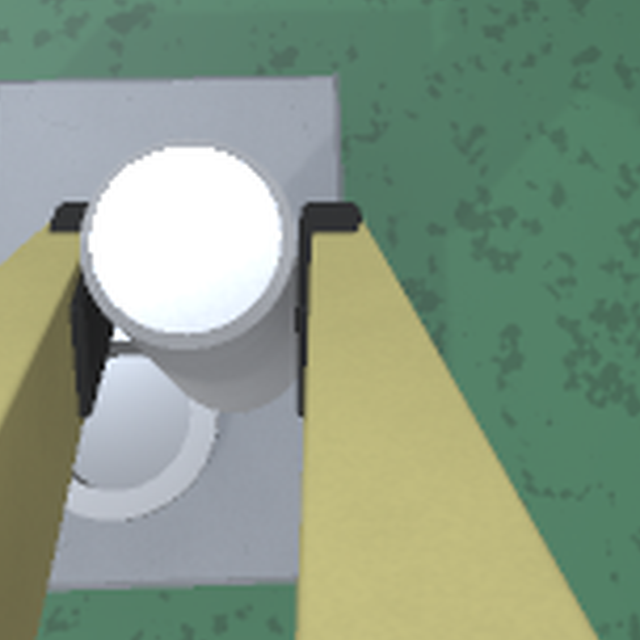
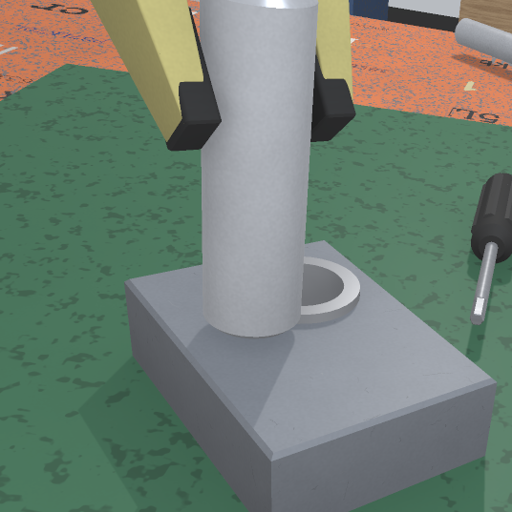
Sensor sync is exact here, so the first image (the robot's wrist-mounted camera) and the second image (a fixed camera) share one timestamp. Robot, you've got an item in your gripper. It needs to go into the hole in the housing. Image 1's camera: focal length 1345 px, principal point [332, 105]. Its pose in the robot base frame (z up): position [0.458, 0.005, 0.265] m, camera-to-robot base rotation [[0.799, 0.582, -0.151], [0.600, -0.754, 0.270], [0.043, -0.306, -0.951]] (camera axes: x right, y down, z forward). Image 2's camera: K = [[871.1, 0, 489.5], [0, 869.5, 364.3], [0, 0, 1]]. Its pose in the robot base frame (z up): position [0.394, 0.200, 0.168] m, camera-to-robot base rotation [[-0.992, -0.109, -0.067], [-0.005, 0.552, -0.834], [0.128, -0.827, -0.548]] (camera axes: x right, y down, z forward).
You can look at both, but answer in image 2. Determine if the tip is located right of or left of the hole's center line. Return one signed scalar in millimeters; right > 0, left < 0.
-11
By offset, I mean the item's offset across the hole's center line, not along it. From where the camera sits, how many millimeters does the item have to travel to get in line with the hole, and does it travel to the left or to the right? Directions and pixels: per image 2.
11 mm, to the right
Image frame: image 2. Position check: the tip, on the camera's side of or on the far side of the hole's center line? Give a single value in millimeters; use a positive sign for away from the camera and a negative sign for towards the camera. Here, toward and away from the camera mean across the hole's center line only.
-17
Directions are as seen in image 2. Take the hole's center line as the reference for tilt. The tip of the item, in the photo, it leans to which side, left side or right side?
left
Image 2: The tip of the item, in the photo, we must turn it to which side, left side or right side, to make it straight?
right
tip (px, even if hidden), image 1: [235, 340]
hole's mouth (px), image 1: [116, 414]
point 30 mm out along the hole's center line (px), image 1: [90, 393]
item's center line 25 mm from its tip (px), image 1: [222, 314]
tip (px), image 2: [252, 317]
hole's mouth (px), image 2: [299, 283]
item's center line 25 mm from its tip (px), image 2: [254, 218]
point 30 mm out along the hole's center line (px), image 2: [300, 171]
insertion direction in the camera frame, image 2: [-0.13, 0.83, 0.55]
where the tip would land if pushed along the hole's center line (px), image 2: [252, 319]
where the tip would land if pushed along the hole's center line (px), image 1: [235, 340]
